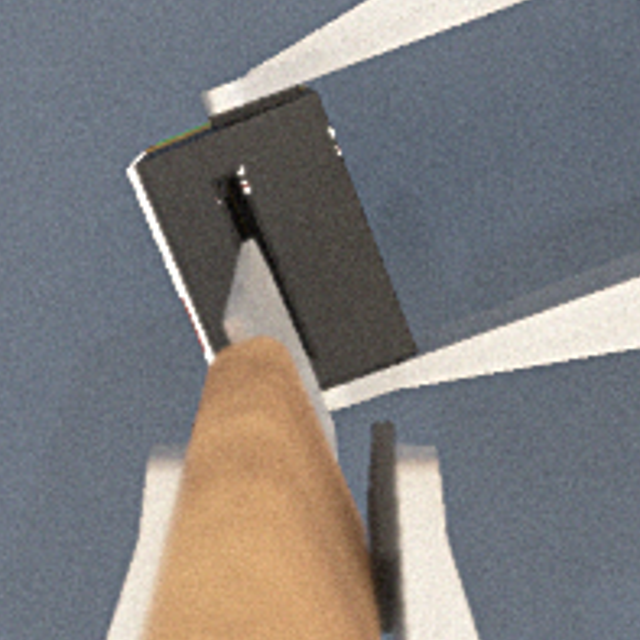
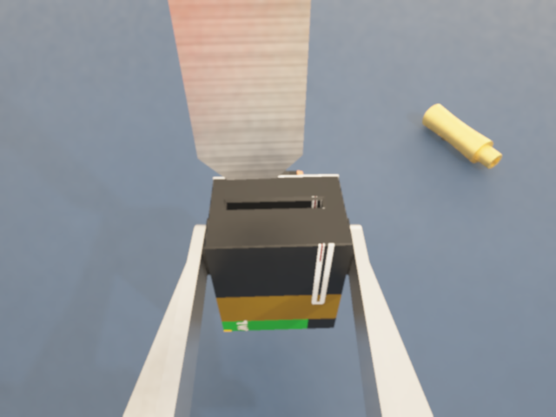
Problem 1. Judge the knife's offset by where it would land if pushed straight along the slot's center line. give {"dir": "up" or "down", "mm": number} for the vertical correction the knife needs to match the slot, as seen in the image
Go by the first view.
{"dir": "up", "mm": 5.5}
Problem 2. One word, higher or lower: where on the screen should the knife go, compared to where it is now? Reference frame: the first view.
higher
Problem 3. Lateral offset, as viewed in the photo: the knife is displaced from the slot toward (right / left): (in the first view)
Right
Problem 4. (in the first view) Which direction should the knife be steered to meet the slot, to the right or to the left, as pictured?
It should be steered to the left.
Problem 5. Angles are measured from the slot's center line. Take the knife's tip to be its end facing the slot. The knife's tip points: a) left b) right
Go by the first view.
b
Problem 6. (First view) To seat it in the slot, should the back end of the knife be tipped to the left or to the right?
right
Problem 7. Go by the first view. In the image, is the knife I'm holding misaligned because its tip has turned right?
Yes
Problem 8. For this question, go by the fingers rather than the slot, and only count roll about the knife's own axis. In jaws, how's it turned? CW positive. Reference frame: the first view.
-23°
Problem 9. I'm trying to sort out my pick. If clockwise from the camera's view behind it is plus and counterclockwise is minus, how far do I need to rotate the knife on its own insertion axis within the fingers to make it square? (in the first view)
23°
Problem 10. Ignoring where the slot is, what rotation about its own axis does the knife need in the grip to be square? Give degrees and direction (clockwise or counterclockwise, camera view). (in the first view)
23° clockwise
